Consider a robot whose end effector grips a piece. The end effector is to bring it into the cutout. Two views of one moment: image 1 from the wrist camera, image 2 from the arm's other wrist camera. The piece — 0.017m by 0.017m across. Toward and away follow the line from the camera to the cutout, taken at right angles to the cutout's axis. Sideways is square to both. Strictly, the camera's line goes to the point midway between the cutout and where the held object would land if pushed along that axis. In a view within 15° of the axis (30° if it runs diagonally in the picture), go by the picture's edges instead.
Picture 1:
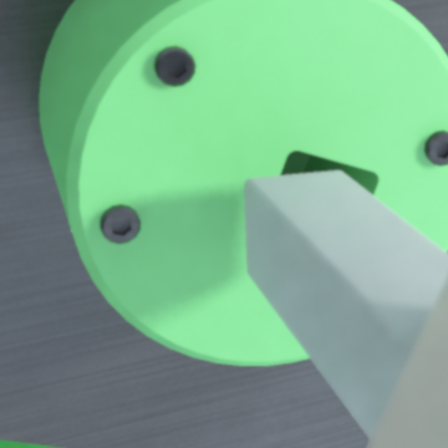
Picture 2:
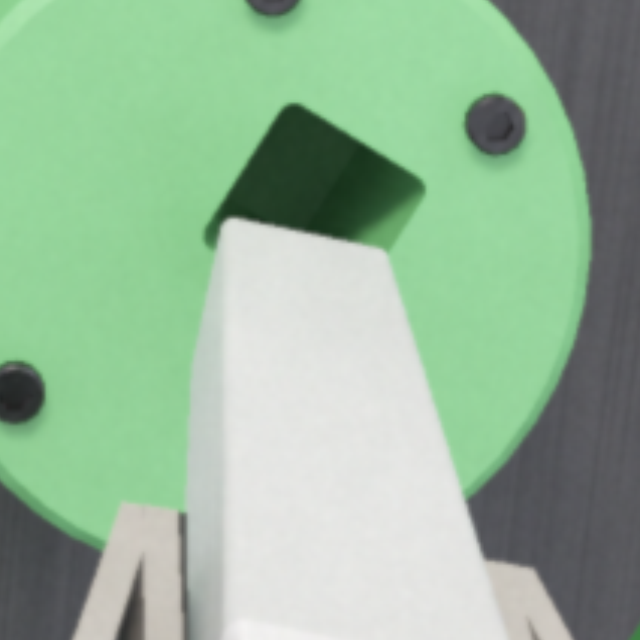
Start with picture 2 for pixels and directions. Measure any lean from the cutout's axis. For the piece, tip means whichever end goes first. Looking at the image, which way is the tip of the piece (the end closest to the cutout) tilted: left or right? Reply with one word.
right
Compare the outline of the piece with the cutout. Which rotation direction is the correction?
Clockwise
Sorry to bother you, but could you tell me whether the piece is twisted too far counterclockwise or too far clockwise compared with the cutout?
Counterclockwise
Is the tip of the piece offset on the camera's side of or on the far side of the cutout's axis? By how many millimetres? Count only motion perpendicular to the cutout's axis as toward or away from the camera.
4.7 mm to the far side
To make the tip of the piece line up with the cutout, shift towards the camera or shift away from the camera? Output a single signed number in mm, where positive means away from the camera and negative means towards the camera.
-4.7
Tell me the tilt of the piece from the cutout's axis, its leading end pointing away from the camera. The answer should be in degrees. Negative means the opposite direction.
3
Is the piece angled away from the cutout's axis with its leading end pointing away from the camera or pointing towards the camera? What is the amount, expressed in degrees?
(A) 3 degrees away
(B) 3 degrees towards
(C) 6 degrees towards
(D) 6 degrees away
A
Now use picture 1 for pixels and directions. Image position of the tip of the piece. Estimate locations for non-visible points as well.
[294, 222]
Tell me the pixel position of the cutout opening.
[319, 208]
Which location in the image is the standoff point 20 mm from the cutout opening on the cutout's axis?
[355, 250]
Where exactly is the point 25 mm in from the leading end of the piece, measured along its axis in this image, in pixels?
[339, 268]
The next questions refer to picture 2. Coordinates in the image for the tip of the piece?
[289, 312]
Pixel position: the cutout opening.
[314, 213]
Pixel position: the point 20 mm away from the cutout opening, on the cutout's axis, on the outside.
[342, 265]
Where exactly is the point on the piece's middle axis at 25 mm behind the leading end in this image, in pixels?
[299, 395]
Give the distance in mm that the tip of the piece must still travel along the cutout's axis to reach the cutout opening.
11.4 mm
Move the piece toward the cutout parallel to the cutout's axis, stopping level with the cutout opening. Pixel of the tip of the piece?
[276, 279]
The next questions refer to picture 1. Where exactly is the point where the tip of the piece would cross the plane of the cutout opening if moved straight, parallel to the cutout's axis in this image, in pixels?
[276, 198]
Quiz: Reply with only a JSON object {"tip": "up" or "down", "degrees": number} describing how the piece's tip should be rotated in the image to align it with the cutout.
{"tip": "up", "degrees": 5}
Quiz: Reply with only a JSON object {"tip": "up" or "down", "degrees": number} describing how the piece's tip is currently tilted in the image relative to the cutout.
{"tip": "down", "degrees": 5}
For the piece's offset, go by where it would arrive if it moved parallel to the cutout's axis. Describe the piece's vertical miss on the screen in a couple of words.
Too far up
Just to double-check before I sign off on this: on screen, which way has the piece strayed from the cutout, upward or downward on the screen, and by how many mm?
Upward, 3.0 mm
